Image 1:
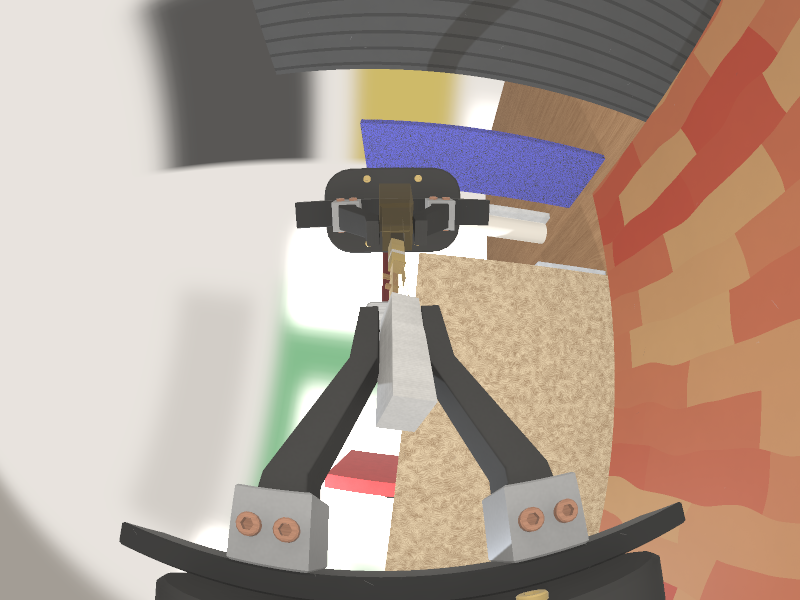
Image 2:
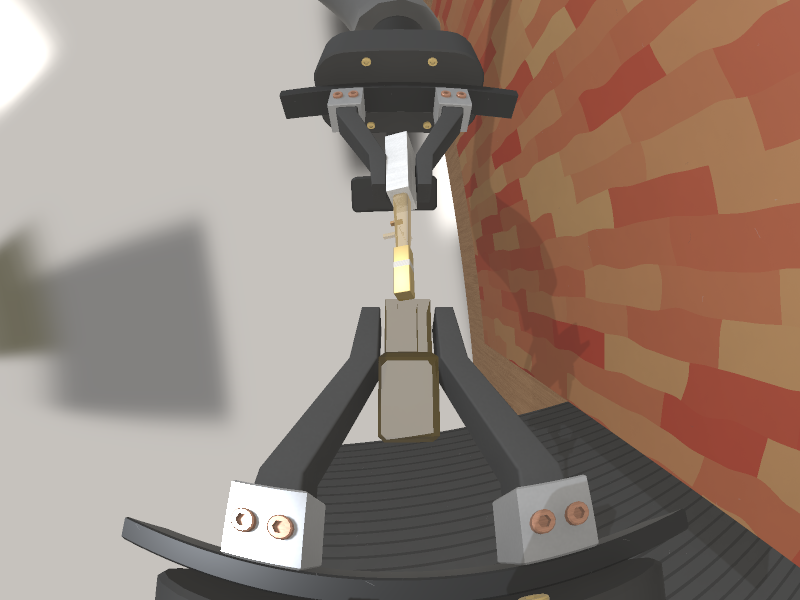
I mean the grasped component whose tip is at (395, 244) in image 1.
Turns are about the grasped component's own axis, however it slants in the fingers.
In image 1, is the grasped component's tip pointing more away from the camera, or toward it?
Away

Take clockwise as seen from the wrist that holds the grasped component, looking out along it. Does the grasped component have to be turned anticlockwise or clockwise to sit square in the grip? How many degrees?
Anticlockwise, 17°

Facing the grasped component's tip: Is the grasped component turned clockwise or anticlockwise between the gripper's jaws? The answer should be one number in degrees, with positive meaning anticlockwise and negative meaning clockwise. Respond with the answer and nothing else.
17

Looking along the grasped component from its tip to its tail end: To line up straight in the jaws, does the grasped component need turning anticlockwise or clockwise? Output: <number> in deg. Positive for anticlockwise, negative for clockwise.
-17

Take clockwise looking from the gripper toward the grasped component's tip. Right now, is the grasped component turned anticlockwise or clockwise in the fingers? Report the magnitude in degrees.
Clockwise, 17°
